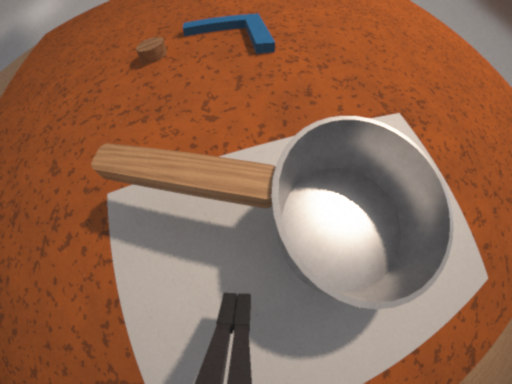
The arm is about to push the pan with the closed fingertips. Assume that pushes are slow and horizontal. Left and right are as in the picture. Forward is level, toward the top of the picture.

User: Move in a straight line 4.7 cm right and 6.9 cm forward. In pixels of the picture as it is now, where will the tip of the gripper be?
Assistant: (309, 191)

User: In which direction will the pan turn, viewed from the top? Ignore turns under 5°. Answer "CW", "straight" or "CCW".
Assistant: CW
